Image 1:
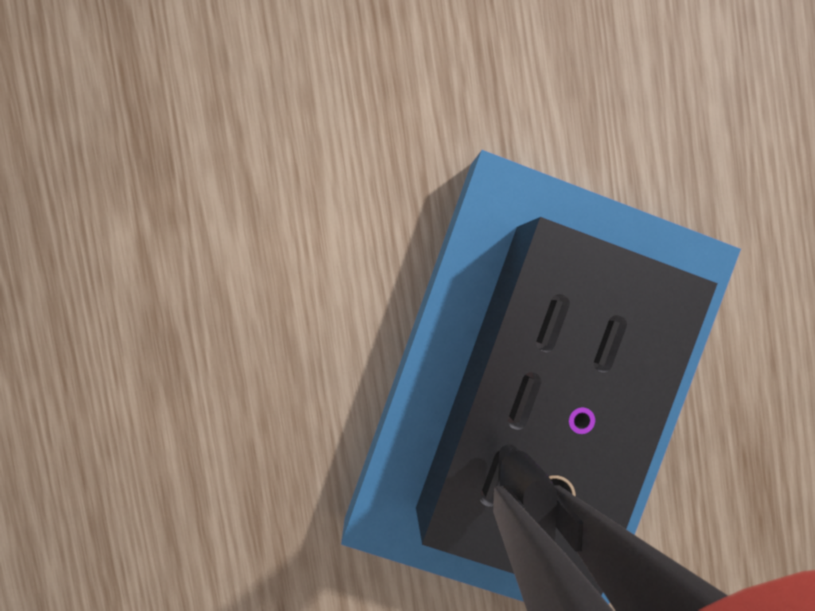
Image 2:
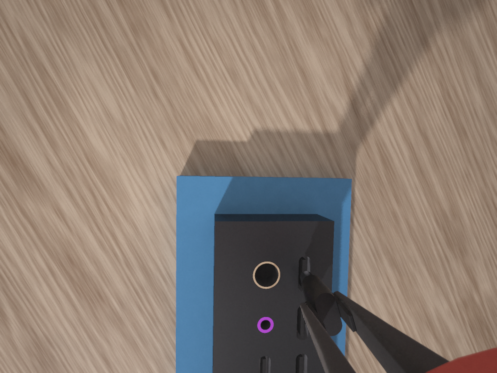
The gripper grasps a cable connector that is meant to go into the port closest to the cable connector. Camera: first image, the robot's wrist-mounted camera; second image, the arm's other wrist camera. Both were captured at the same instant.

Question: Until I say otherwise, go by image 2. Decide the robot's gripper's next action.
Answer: Twist the cable connector 18° clockwise, as seen from its tail end. Shift the cable connector 5.6 mm up in the image. Then guide it straight in.

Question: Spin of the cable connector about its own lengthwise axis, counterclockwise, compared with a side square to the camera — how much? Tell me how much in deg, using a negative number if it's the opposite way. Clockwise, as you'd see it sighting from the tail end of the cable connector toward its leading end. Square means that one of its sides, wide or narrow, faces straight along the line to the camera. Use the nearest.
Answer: -20

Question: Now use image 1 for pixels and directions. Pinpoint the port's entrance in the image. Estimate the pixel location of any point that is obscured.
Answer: (496, 478)

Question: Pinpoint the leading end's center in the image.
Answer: (507, 474)

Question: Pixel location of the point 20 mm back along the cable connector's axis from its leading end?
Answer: (525, 499)

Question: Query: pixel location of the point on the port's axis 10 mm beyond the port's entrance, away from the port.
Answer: (503, 488)

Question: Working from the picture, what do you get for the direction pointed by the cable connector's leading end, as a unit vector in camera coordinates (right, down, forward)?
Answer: [-0.09, -0.06, 0.99]

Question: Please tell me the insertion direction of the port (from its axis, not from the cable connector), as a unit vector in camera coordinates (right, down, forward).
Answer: [-0.06, -0.05, 1.00]

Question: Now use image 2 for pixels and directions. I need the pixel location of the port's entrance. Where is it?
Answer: (304, 274)

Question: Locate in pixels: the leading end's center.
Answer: (309, 288)

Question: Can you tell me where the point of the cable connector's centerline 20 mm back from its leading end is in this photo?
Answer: (320, 303)

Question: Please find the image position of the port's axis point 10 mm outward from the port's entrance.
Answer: (309, 279)

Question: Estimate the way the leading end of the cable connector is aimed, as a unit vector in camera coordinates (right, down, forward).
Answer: [-0.09, -0.06, 0.99]

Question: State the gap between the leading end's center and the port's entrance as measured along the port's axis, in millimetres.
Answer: 9.6

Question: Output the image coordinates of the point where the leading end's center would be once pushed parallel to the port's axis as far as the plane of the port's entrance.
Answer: (304, 282)

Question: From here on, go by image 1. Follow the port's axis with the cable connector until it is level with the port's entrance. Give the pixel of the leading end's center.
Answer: (500, 464)

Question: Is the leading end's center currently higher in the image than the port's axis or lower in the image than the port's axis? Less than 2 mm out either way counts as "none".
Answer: higher

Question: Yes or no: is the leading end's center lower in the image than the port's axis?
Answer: no
